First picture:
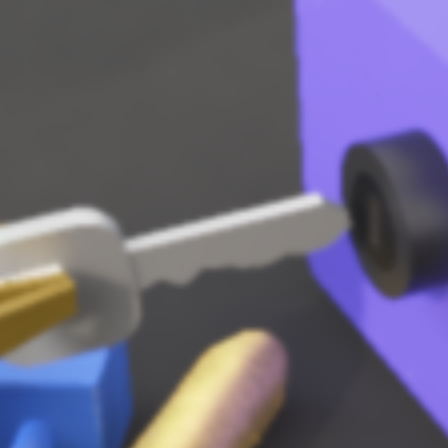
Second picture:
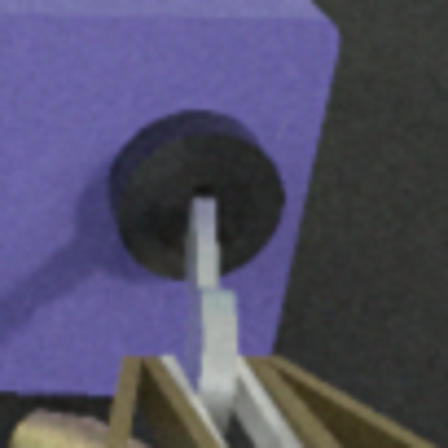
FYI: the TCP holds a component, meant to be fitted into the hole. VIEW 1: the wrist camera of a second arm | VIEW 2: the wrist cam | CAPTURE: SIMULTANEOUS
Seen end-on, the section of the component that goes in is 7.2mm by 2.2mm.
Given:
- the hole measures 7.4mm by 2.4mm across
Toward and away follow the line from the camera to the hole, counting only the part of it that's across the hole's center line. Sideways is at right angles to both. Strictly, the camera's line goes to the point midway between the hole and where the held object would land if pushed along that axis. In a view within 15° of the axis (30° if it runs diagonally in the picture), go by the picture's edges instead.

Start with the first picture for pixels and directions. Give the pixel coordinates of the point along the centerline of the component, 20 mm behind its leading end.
(190, 255)

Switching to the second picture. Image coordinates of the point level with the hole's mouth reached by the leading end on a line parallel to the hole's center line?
(194, 201)

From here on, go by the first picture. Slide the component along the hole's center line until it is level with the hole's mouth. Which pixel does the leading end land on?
(370, 210)

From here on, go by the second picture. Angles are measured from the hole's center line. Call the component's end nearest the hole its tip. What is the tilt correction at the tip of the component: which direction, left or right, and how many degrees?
Left, 12.8°

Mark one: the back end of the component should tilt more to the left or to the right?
right

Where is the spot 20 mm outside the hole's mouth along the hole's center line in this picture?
(239, 282)

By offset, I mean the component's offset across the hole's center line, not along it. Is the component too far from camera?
No

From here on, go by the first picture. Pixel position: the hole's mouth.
(374, 221)

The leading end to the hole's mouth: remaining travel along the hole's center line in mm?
3 mm

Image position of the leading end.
(347, 216)

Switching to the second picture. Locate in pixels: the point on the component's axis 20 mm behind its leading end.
(201, 301)

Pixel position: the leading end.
(200, 211)

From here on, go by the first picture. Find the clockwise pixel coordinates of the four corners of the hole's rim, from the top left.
(369, 192), (377, 201), (378, 251), (370, 242)

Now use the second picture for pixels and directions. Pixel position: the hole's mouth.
(200, 210)

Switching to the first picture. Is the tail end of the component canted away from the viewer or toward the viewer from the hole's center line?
away

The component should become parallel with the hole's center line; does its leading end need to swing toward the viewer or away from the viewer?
away
